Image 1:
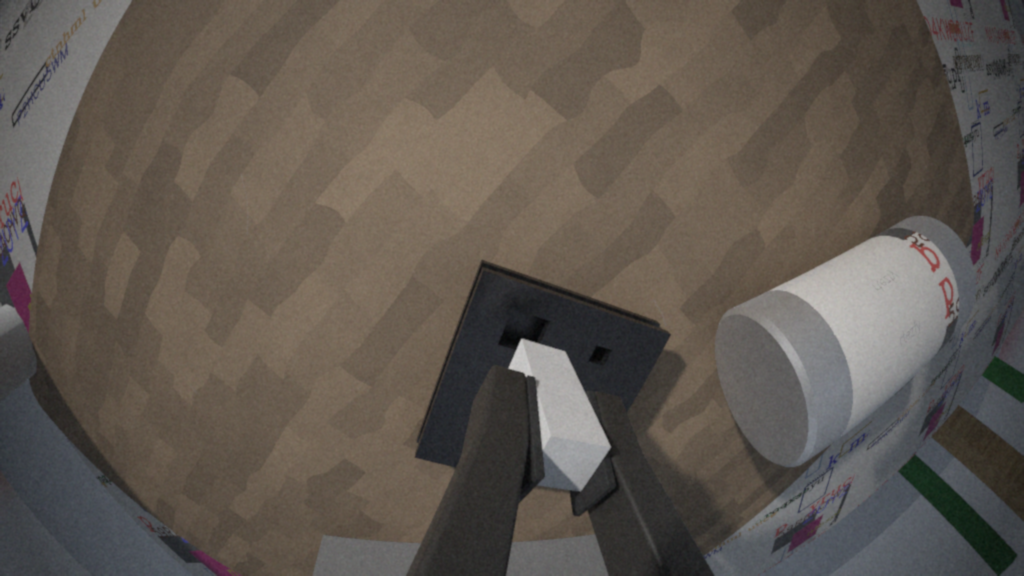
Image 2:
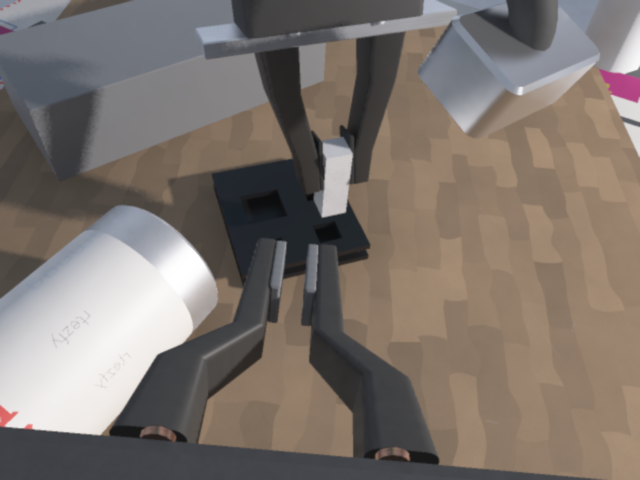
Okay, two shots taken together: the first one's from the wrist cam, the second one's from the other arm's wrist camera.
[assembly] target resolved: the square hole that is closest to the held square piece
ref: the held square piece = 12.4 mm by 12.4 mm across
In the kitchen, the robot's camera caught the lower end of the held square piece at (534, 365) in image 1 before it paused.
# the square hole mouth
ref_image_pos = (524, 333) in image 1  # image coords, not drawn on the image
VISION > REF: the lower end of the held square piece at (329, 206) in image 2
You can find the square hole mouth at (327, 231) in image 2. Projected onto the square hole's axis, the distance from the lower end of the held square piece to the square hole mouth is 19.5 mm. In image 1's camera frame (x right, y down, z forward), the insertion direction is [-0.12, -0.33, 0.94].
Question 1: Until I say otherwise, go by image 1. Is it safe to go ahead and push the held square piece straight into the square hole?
Yes. It's lined up and straight, so push it straight in.
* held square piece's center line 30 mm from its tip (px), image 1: (558, 439)
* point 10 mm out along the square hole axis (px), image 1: (529, 348)
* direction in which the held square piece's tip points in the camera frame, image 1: [-0.11, -0.33, 0.94]
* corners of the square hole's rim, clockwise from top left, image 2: (312, 225), (334, 220), (342, 238), (320, 243)
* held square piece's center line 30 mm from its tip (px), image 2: (333, 160)
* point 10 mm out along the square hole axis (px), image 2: (328, 219)
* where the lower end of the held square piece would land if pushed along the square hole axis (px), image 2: (327, 231)
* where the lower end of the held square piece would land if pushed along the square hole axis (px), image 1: (524, 333)
